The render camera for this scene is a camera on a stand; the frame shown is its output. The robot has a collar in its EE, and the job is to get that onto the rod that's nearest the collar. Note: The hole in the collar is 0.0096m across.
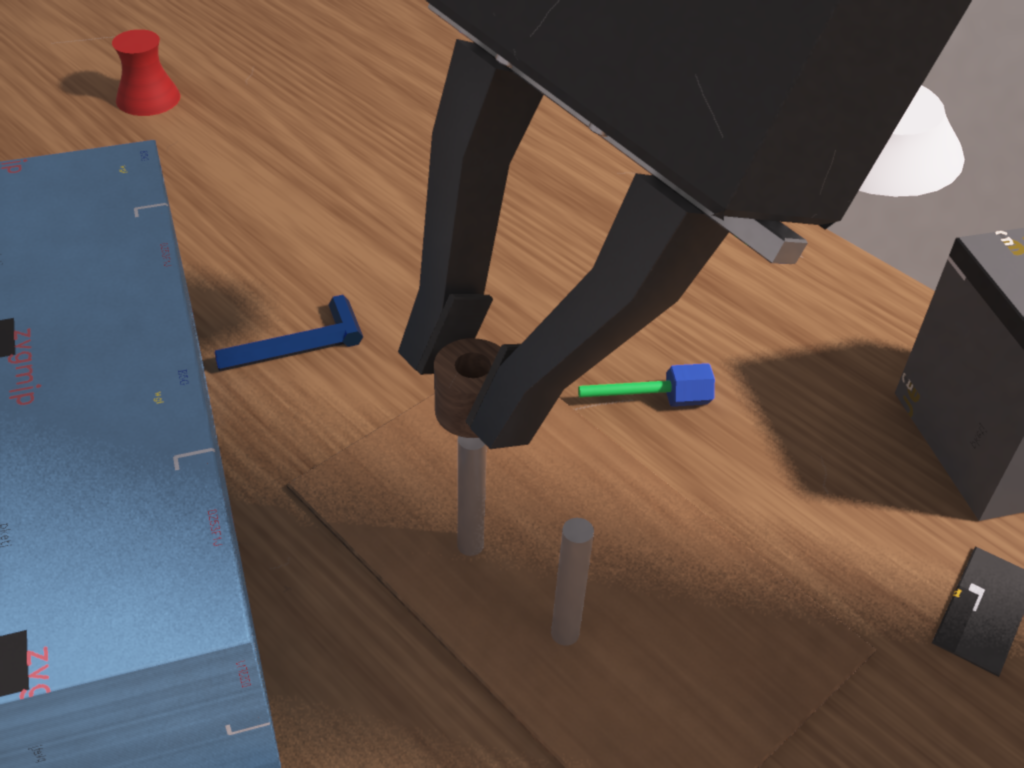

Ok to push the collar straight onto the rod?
Yes. It's lined up and straight, so slide it straight on.
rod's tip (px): (472, 438)
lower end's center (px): (472, 410)
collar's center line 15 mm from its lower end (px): (472, 372)
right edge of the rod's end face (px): (487, 439)
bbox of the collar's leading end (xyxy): [434, 383, 509, 438]
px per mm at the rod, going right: 3.6
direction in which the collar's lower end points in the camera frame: [-0.03, 0.70, 0.72]
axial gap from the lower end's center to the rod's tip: 11.4 mm
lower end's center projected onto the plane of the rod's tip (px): (471, 438)
